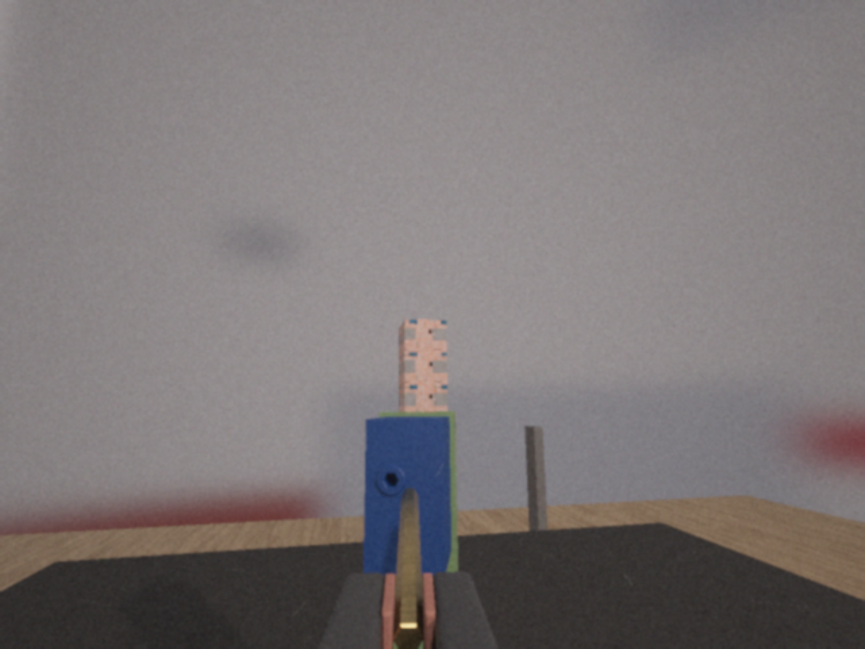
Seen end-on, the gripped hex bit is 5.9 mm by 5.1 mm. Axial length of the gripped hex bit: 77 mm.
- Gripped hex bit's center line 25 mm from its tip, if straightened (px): x=395, y=512
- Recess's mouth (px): x=390, y=480
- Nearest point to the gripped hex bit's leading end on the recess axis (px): x=377, y=491

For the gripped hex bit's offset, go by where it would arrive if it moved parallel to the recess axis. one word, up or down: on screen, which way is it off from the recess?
down

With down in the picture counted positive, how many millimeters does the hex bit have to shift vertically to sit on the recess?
-1.0 mm

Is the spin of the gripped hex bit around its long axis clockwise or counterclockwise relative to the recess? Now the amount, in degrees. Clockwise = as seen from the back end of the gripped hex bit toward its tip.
1.3 deg clockwise

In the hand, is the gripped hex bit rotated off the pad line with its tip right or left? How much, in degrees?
0.0 deg

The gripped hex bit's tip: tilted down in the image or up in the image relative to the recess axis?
Up
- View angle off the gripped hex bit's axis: 18.8 deg
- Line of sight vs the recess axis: 15.1 deg
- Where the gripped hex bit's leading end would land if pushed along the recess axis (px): x=419, y=483
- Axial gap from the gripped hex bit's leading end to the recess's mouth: 22.6 mm
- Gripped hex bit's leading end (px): x=409, y=495

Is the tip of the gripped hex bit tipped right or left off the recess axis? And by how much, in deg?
9.5 deg left
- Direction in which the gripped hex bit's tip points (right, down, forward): [-0.05, 0.03, 1.00]
